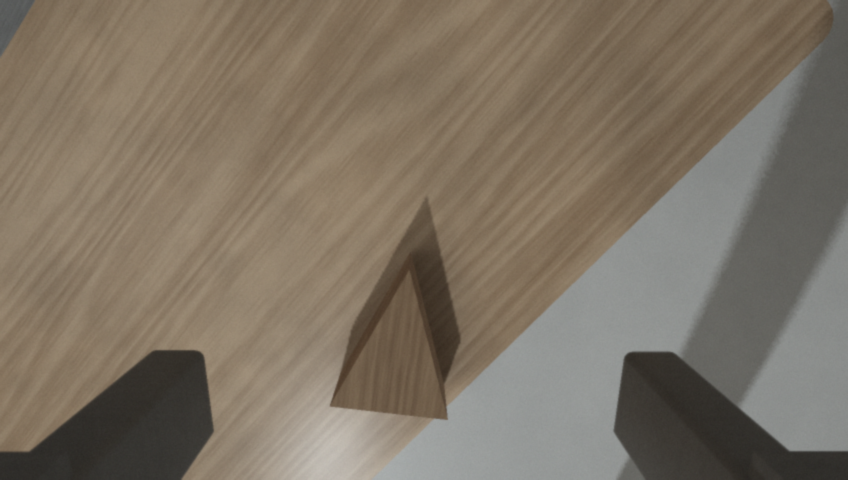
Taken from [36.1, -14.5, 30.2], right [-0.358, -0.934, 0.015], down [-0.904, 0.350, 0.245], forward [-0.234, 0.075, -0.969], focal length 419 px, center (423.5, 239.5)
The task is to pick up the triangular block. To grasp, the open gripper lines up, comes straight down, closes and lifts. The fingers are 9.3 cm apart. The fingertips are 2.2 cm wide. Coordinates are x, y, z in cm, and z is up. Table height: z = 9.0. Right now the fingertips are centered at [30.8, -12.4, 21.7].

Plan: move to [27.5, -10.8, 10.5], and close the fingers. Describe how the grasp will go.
It's held firmly, and lifts cleanly.
